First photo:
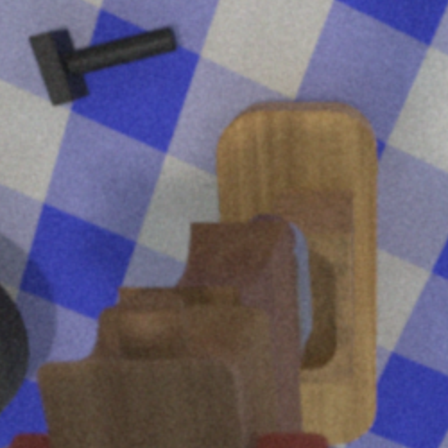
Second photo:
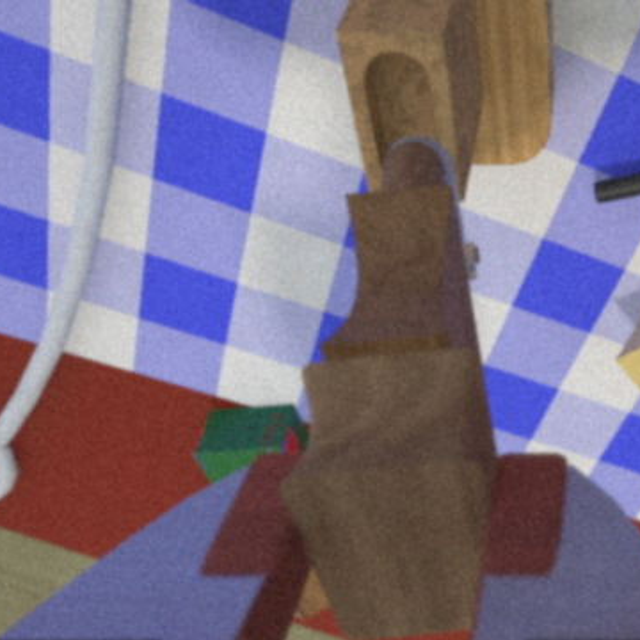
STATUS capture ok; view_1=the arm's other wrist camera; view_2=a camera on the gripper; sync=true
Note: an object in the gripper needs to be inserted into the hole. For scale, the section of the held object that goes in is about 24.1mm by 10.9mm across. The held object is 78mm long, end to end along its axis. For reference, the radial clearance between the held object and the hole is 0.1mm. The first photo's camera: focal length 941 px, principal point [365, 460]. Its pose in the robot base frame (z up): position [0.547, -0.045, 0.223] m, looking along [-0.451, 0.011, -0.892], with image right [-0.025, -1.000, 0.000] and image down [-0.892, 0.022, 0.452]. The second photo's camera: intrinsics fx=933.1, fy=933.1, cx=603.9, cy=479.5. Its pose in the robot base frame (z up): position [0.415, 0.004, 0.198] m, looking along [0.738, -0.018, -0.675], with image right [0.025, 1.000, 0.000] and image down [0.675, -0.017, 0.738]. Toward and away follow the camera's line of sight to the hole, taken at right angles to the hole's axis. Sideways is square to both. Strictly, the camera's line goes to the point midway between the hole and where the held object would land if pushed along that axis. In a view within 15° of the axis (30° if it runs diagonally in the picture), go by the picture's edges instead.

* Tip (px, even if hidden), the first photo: [281, 283]
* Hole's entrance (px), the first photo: [307, 312]
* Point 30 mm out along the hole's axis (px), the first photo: [297, 368]
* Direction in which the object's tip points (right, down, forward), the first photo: [0.10, -0.46, 0.88]
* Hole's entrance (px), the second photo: [404, 123]
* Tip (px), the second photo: [427, 199]
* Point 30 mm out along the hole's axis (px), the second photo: [374, 220]
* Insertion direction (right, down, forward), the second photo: [0.00, -0.74, 0.68]
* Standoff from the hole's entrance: 9.9 mm
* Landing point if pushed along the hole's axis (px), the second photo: [434, 169]
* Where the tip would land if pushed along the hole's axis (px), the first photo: [285, 269]
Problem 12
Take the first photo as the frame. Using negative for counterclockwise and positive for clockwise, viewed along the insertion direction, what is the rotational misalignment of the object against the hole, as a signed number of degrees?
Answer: -2°
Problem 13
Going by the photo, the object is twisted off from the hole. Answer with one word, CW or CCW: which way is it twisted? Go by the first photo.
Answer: CCW
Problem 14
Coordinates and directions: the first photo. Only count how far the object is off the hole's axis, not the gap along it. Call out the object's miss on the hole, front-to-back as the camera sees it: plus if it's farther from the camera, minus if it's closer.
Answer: -7.3 mm
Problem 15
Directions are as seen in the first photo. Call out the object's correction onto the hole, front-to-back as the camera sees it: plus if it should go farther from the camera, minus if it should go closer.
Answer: +7.3 mm
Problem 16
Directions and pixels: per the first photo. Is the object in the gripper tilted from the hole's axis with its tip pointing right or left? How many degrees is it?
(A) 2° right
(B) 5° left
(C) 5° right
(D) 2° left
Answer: C
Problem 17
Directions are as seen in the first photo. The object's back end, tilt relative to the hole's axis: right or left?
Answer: Left
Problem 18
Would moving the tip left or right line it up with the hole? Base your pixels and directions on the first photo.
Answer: Right
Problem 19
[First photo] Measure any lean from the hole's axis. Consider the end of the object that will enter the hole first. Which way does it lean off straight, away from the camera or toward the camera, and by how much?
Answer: Toward the camera, 2°
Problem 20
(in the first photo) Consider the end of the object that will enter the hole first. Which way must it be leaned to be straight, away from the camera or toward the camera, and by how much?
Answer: Away from the camera, 2°
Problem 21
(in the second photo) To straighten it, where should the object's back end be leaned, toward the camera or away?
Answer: It should be leaned away from the camera.
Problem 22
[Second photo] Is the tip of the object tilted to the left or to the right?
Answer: The tip is tilted to the left.
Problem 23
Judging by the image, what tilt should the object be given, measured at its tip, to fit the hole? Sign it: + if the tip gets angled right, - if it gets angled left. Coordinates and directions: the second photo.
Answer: 5°
